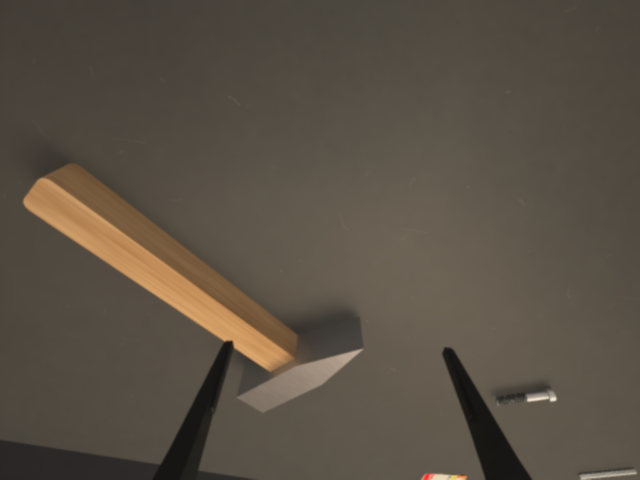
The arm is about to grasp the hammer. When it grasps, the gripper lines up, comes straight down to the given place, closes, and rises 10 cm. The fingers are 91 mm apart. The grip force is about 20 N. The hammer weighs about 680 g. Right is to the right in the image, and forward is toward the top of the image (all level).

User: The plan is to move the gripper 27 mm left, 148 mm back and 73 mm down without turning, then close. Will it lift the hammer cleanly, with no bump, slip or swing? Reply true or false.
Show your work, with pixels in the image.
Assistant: Open fingertips: (248, 385) and (351, 388)
Their height above the table: 9 mm
Way in: clear.
The fingers overlap it by 20 mm from their tips.
They meet a corner or a slope.
That's too steep for friction to hold.
Answer: false

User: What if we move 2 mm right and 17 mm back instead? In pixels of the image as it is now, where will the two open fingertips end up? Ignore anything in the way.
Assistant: (244, 367) and (440, 373)

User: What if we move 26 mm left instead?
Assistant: (175, 342) and (383, 349)

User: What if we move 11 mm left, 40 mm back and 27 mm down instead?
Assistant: (236, 350) and (393, 355)

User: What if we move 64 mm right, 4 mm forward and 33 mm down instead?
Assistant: (373, 287) and (550, 293)

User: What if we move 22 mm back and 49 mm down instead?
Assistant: (259, 300) and (409, 305)

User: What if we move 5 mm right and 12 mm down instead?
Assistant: (251, 322) and (445, 328)

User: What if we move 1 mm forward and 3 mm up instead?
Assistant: (231, 347) and (446, 354)

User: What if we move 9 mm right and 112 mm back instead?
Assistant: (274, 460) and (418, 465)
